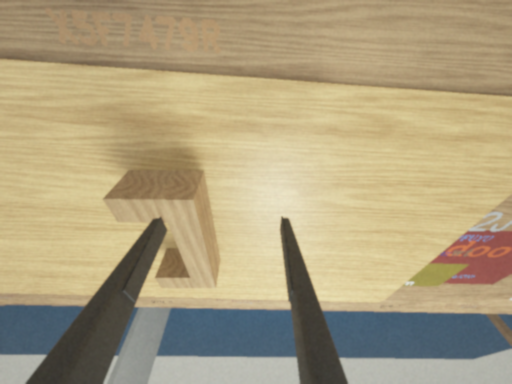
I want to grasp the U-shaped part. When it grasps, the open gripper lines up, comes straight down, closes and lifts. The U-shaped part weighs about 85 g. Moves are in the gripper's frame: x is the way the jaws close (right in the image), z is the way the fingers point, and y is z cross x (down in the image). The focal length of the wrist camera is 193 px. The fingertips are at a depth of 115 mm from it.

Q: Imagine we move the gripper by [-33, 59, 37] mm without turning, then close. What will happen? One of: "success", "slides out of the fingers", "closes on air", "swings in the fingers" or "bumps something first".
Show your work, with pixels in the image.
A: Open fingertips: [163, 235] and [236, 234]
Their height above the table: 9 mm
Way in: clear.
The fingers overlap it by 24 mm from their tips.
Width at the pads: 21 mm
Once gripped, the pads press on it head-on.
Weight: about 85 g
Center of mass: [187, 238], 10 mm horizontally from the middle of where it's gripped
The pads can hold that.
Answer: success

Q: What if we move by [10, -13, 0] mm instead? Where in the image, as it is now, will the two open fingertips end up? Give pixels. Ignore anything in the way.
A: [175, 208] and [299, 207]

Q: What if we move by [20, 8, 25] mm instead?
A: [207, 204] and [303, 204]
